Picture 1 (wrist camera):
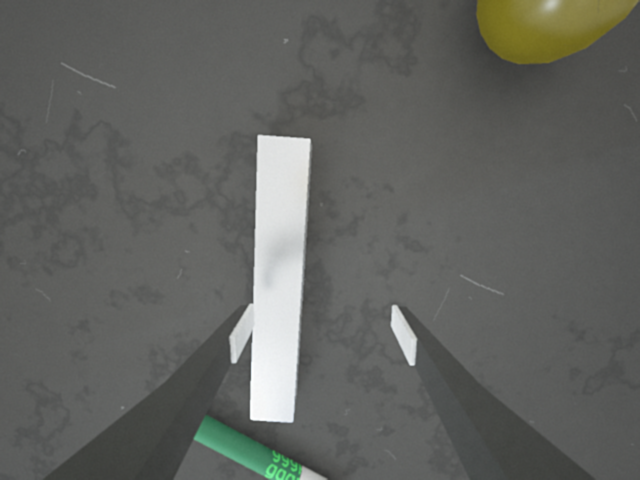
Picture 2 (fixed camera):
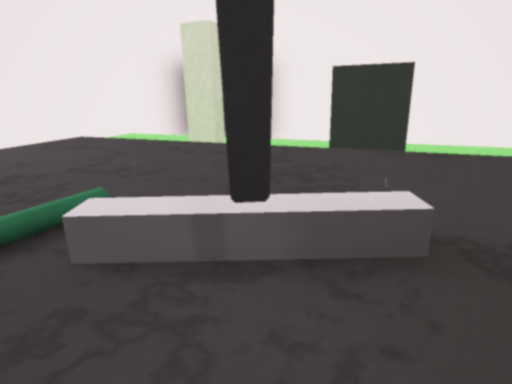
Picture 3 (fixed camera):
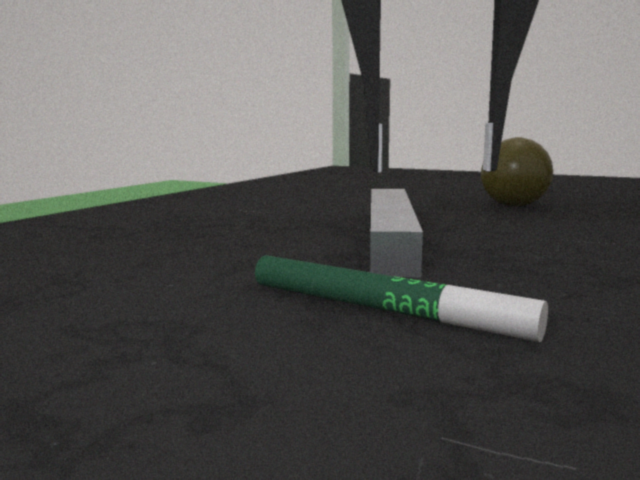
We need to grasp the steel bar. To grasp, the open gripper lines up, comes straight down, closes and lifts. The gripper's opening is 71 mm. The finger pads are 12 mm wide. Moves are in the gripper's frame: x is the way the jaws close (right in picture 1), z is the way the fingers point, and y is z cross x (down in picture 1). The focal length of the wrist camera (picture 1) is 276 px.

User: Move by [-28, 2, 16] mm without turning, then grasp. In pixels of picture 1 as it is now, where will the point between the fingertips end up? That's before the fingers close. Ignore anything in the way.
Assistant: [274, 304]

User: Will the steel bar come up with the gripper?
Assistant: No

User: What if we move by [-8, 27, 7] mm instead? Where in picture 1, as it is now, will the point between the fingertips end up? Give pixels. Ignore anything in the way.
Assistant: [308, 353]

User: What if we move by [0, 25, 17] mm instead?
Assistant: [322, 340]

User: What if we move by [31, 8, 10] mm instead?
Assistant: [379, 320]

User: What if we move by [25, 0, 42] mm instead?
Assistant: [360, 286]

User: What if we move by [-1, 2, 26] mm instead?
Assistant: [322, 298]

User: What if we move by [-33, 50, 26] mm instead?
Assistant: [270, 368]
